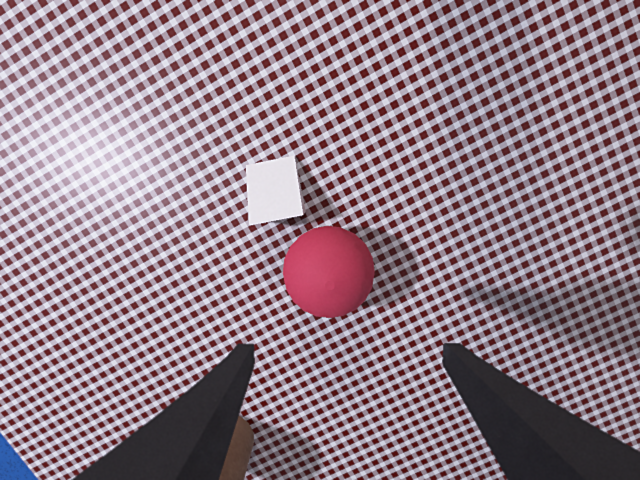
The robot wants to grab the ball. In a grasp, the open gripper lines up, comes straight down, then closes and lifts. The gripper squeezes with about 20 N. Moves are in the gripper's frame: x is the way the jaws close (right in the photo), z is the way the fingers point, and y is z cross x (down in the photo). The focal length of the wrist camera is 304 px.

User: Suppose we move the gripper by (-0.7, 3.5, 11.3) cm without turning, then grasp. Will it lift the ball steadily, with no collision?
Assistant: No.

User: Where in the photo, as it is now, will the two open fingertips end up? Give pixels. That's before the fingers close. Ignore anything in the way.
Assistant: (278, 316) and (372, 316)

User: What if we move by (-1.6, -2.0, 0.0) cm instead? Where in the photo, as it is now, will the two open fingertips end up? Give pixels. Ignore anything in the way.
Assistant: (208, 304) and (402, 304)

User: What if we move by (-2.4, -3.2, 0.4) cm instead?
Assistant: (190, 269) and (380, 268)
